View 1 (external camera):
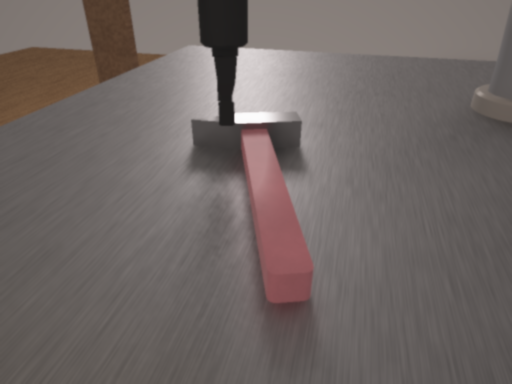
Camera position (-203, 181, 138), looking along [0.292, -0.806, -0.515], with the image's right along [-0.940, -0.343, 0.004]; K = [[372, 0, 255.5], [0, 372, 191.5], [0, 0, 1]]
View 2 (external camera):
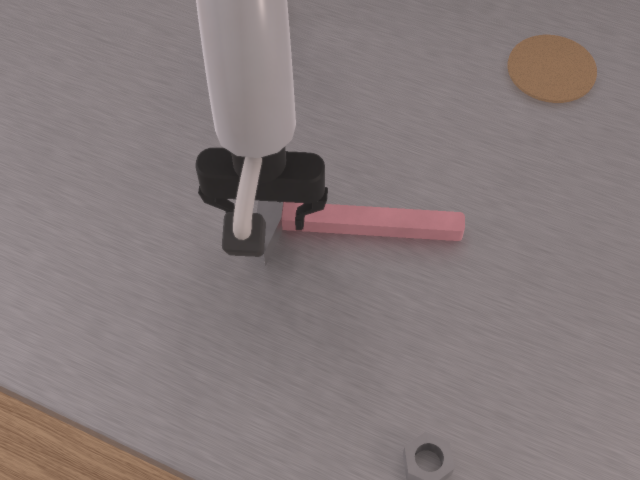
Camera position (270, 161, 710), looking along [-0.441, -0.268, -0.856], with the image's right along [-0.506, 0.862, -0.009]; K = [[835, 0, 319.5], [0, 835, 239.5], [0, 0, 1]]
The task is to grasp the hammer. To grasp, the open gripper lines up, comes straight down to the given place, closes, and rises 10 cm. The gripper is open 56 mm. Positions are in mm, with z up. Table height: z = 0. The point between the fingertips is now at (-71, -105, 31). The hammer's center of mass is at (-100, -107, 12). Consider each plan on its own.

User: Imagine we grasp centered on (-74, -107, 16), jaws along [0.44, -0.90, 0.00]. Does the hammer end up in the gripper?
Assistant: Yes

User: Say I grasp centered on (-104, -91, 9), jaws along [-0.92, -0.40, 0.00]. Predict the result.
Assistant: It's held firmly, and lifts cleanly.

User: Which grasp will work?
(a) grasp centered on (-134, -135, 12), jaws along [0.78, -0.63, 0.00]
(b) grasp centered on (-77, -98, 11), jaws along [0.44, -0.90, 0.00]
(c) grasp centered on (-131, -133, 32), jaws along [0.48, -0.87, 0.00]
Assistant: (b)
